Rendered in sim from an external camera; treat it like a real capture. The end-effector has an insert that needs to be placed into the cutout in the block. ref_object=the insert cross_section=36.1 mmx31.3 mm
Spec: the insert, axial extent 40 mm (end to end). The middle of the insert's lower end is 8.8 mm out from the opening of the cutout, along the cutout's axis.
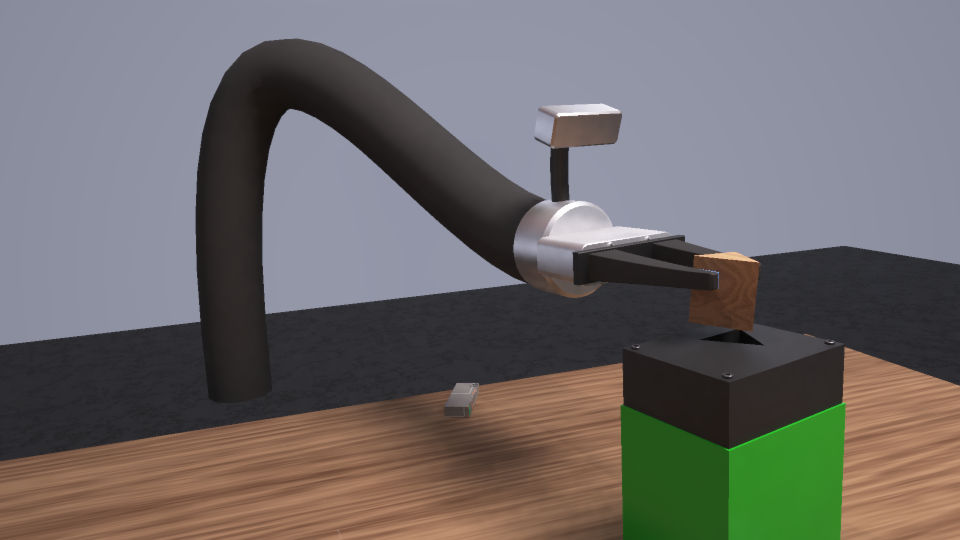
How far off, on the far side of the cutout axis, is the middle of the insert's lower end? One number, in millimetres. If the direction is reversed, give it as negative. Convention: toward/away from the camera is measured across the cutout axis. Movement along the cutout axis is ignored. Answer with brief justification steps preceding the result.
Leading end at (723, 323), cutout at (734, 337)
Gap along the axis ≈ 8.8 mm
Pushed straight in, it lands at (723, 337)
Its miss has a component of 0.1 px to the far side
Scale that way ≈ 0.47 px/mm
Offset = 0.1 / 0.47 = 0.2 mm
=> 0.2

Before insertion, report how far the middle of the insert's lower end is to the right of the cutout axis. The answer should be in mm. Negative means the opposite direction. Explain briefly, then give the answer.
Leading end at (723, 323), cutout at (734, 337)
Gap along the axis ≈ 8.8 mm
Pushed straight in, it lands at (723, 337)
Its miss has a component of 11.1 px left
Scale that way ≈ 1.78 px/mm
Offset = 11.1 / 1.78 = 6.2 mm
=> -6.2

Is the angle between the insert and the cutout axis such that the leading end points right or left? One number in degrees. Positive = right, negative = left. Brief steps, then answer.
Leading end at (723, 323)
30 mm back along its center line: (727, 273)
If it were straight, that would be at (723, 273)
The difference has a component of 4.3 px right
At about 1.8 px/mm, that's 4.3 / 1.8 = 2.4 mm
Its tail end leans asin(2.4 / 30) = 5° that way, so its leading end points left
=> -5

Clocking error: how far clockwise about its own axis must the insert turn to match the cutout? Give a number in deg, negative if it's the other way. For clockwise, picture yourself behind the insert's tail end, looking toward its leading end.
-1

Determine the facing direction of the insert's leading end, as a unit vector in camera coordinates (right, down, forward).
[-0.03, 0.98, 0.18]

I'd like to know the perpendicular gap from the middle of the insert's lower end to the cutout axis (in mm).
6.2 mm
